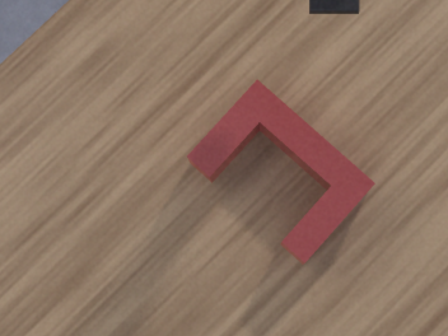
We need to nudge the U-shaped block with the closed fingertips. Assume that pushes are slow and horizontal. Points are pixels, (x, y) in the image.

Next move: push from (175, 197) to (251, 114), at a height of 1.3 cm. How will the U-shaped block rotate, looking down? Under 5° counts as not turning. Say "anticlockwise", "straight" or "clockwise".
clockwise
